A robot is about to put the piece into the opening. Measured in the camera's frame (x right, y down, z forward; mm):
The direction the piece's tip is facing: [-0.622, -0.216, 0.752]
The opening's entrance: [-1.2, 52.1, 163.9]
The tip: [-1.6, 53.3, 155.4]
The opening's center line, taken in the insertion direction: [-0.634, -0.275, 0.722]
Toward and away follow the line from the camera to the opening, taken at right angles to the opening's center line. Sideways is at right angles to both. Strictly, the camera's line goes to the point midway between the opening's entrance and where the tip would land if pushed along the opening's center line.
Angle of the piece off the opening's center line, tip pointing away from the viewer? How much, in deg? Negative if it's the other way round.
3
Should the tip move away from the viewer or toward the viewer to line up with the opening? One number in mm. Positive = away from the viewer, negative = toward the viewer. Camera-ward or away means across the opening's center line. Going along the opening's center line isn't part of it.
5
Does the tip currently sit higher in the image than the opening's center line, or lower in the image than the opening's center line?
lower
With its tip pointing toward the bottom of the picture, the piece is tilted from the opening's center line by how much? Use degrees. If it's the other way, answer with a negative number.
2
